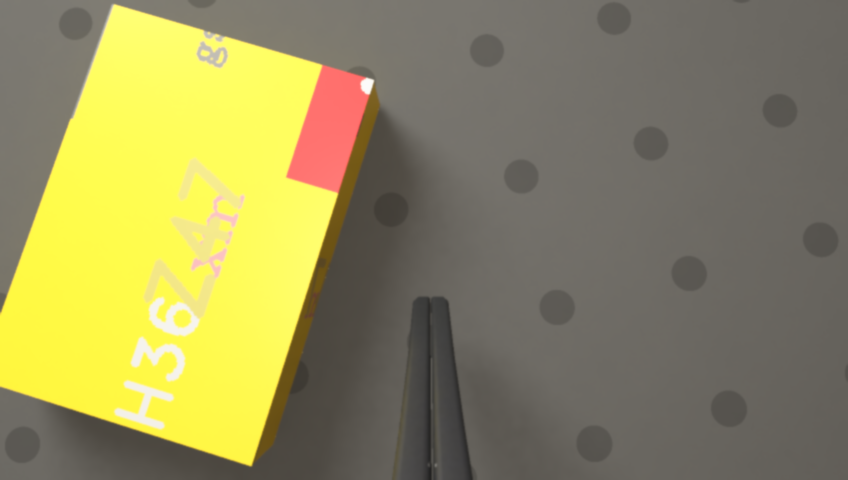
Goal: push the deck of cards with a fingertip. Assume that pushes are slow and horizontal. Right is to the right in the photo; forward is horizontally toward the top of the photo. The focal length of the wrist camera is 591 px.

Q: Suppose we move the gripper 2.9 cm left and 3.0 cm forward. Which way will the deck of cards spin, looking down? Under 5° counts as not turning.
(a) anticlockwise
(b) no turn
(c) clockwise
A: a
